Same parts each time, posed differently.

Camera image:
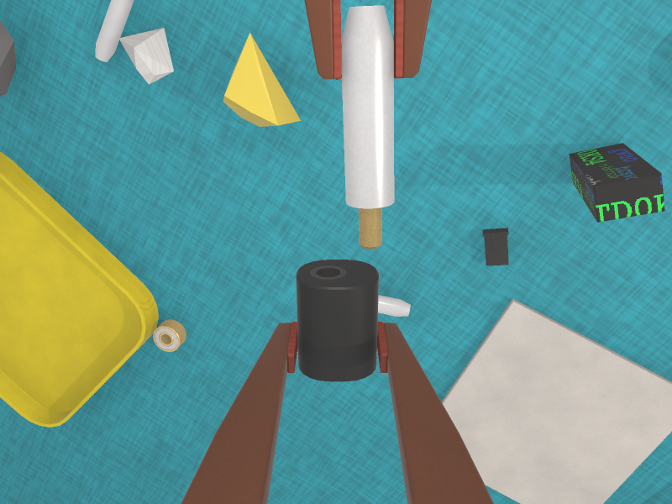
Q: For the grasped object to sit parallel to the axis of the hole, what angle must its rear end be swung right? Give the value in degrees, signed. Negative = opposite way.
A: 2

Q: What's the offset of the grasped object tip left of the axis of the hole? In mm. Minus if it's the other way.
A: -9.9

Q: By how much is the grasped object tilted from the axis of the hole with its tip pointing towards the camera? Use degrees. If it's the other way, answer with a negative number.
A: 0

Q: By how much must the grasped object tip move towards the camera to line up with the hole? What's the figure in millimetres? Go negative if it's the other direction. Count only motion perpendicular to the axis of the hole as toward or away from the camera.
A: 6.0
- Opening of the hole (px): (328, 272)
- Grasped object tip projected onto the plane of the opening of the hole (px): (370, 263)
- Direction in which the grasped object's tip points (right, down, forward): [0.04, 0.93, 0.36]

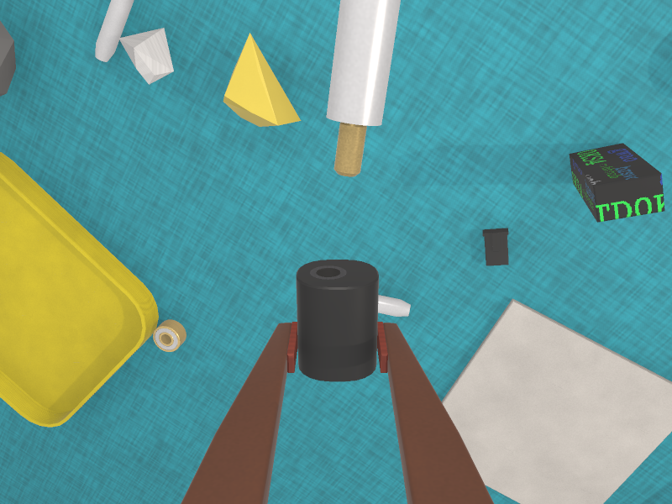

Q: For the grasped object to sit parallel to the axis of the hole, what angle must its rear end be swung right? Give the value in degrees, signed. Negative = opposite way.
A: -7

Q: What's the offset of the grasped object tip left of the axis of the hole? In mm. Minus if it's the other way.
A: -4.0

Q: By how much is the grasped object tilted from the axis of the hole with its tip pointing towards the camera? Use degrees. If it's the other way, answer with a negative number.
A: 0

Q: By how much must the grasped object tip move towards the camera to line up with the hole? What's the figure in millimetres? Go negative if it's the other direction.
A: -6.4
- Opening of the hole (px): (328, 272)
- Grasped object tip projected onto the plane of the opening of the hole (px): (346, 283)
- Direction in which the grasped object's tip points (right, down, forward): [-0.13, 0.93, 0.35]

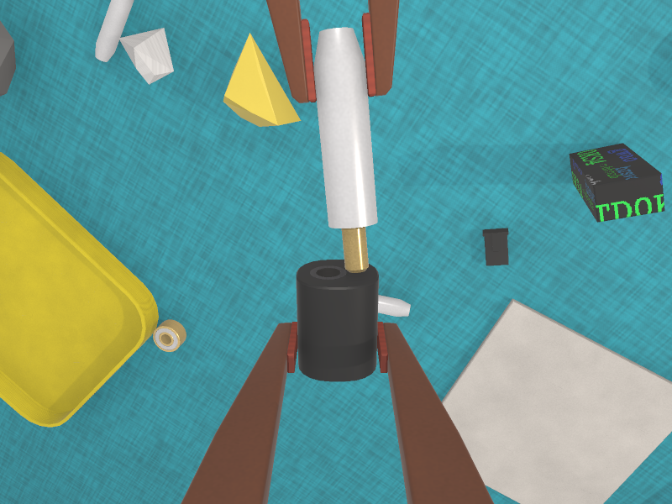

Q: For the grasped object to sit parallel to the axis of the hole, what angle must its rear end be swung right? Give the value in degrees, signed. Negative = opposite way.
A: 5

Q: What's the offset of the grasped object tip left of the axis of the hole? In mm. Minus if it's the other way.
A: -6.7

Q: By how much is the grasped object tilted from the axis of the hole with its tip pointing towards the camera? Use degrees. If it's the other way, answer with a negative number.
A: 8

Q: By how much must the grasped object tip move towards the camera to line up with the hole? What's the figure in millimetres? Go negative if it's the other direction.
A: 0.0
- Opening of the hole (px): (328, 272)
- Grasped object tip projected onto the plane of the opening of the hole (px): (357, 272)
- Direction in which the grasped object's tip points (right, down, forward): [0.09, 0.97, 0.21]

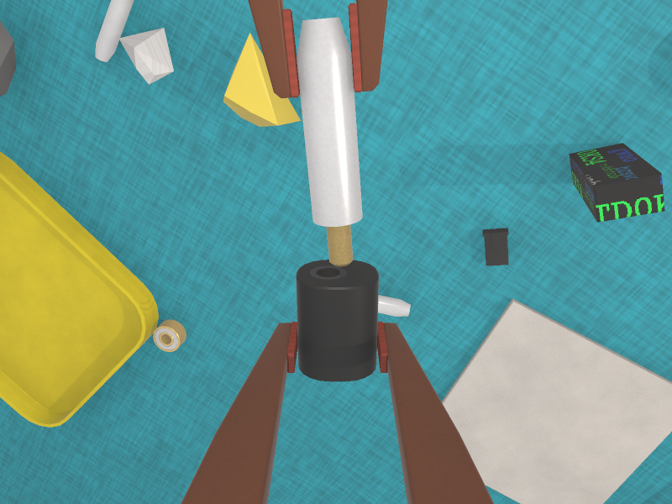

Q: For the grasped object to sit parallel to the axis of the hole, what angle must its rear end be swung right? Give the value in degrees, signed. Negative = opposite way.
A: 5

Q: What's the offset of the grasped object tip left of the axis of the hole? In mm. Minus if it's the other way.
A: -3.1

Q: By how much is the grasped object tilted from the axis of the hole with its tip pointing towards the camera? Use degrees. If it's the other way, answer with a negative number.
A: -2

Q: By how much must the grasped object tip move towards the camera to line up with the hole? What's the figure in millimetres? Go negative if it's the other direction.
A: 0.6
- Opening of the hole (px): (328, 272)
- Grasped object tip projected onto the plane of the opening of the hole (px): (341, 271)
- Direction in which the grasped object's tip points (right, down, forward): [0.08, 0.92, 0.38]

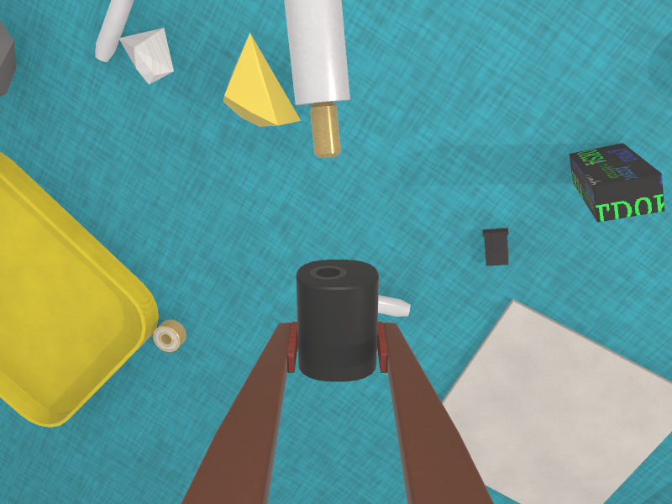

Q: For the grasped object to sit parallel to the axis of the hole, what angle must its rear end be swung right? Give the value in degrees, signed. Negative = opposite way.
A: 5

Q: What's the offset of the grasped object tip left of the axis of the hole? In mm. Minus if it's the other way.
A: -0.1

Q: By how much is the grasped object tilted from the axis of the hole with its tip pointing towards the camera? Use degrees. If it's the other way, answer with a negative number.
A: 7

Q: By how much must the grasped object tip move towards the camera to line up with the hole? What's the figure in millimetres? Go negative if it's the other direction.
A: -4.4
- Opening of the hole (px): (328, 272)
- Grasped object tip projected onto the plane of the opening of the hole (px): (328, 280)
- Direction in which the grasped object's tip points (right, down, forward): [0.09, 0.97, 0.23]

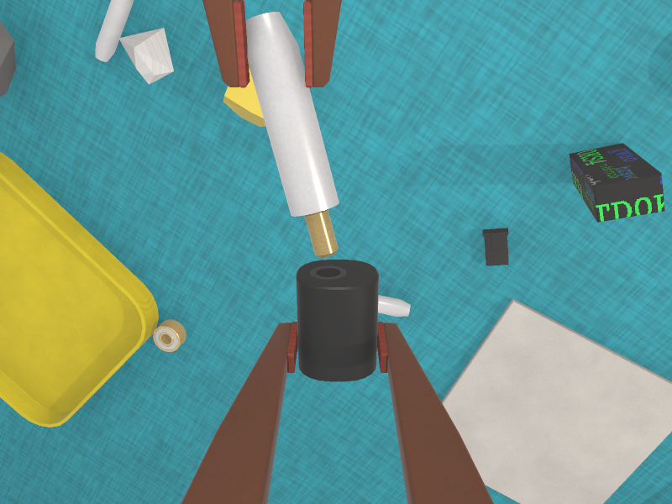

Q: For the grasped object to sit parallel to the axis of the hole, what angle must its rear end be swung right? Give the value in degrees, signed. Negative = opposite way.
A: 14

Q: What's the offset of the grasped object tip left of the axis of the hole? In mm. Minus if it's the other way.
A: 0.1

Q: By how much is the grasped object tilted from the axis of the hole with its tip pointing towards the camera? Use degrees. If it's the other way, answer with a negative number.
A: 7

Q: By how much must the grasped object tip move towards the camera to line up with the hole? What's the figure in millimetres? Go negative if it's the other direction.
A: 0.0
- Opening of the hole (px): (328, 272)
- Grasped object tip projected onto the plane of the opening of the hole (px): (327, 272)
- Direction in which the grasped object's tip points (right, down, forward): [0.25, 0.94, 0.24]

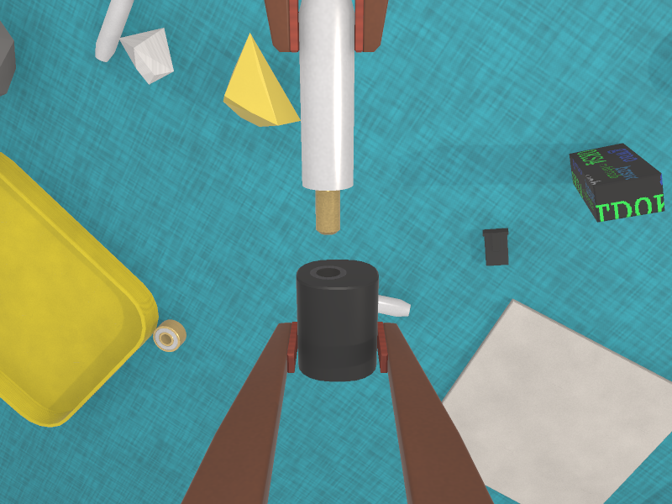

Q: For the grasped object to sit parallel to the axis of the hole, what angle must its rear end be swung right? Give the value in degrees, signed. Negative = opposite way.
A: 0

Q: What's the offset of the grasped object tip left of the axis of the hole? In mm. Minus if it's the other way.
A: 0.0

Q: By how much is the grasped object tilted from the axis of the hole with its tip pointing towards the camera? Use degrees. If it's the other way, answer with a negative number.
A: 0

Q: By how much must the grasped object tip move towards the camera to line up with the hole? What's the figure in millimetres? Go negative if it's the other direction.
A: 0.0
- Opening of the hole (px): (328, 272)
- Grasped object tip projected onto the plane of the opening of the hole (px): (328, 272)
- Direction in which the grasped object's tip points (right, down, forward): [0.00, 0.94, 0.35]

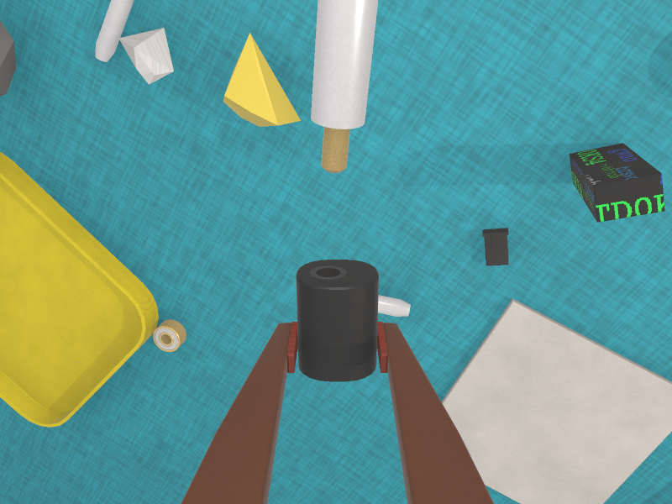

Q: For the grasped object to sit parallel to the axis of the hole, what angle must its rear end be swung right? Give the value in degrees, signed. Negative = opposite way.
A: -5

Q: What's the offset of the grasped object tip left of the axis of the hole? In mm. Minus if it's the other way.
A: -1.3

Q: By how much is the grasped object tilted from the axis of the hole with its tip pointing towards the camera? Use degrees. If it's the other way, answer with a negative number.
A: -11

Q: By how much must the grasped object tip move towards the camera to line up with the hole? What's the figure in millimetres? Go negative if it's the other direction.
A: -0.6
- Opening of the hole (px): (328, 272)
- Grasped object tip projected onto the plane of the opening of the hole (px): (333, 273)
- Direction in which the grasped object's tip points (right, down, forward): [-0.08, 0.85, 0.52]
